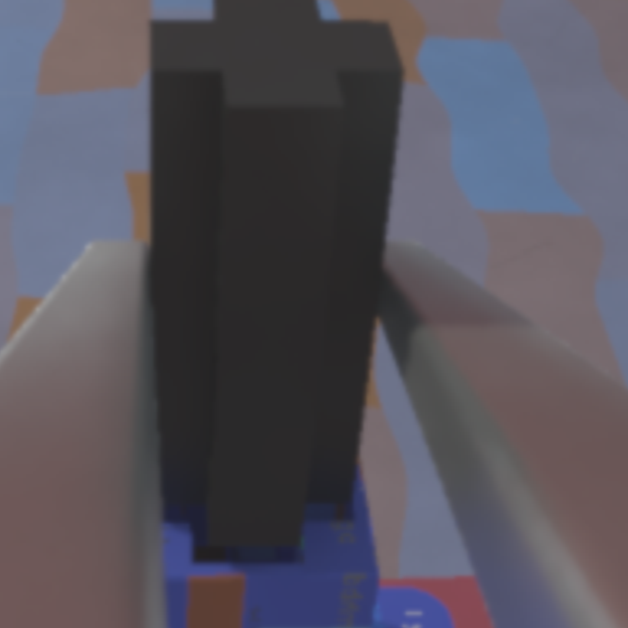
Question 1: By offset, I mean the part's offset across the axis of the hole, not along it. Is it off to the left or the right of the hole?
right
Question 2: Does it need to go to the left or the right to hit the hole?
left
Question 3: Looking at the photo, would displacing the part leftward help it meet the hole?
Yes
